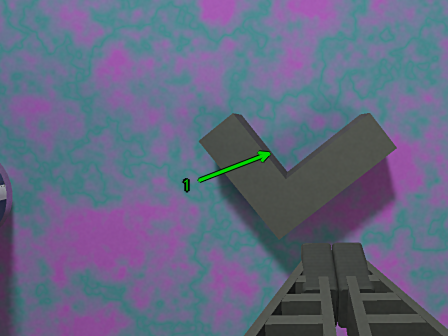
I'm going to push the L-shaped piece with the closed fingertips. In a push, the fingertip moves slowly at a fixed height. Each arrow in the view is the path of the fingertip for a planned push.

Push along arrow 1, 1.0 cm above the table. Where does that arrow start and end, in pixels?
From [199, 180] to [268, 153]

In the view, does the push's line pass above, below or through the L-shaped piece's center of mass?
Above it

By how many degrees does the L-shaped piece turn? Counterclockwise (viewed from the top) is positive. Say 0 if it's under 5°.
-15
